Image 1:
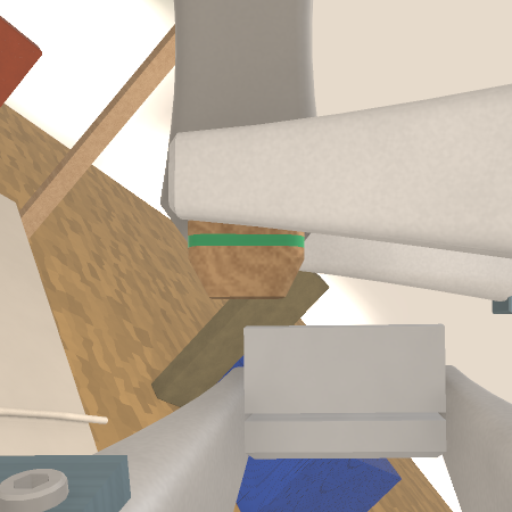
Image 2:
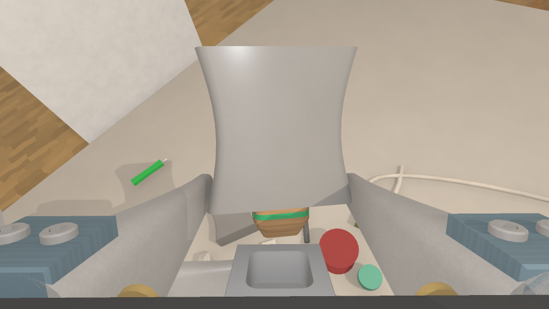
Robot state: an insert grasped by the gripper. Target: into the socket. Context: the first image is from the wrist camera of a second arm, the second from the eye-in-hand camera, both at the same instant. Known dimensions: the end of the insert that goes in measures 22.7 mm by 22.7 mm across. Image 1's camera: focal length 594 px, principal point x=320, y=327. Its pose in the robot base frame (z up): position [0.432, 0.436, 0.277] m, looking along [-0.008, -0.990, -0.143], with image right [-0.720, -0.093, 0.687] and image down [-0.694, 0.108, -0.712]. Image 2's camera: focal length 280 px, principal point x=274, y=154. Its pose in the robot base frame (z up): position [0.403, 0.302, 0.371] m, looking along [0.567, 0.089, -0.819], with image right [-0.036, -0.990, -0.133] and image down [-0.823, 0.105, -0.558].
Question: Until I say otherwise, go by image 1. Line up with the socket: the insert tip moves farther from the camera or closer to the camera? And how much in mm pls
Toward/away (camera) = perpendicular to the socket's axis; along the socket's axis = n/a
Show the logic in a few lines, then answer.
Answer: Image 1: tip at x=247, y=298, socket at x=342, y=325
Image 2: tip at x=279, y=228, socket at x=279, y=267
Let g be the gap along the axis, d the offset away from image 1's camera, and s the offset to the right in image 1
s ≈ -19.8 mm
In image 1 it looks 6.1 mm out along the axis: 1.0 g - 0.01 d = 6.1
In image 2 it looks 0.0 mm across the axis (right is positive): 1.0 d + 0.08 s = 0.0
Solving: g = 6.1 mm, d = 1.6 mm
Answer: 1.6 mm closer

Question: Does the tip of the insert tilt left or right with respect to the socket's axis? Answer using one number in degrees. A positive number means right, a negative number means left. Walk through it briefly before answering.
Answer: Tip at x=247, y=298
50 mm back along its center line: x=244, y=57
If it were straight, that would be at x=244, y=59
The difference has a component of 0.2 px left
At about 4.81 px/mm, that's 0.2 / 4.81 = 0.0 mm
Its tail end leans asin(0.0 / 50) = 0° that way
Answer: 0

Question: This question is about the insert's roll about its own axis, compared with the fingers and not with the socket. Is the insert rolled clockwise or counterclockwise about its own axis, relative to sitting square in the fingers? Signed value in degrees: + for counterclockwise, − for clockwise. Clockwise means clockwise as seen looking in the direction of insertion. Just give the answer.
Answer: 9

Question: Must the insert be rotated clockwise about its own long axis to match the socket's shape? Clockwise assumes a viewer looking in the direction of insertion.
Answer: yes

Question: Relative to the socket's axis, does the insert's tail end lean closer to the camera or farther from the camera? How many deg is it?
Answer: 1° closer
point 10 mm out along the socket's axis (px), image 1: x=342, y=277
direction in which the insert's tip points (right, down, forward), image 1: [0.01, 1.00, 0.01]
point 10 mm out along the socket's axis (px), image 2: x=279, y=243
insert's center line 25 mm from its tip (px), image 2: x=277, y=173
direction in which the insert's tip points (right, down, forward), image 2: [0.03, 0.98, 0.19]
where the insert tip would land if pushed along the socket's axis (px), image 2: x=279, y=241
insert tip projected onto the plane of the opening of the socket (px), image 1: x=247, y=327
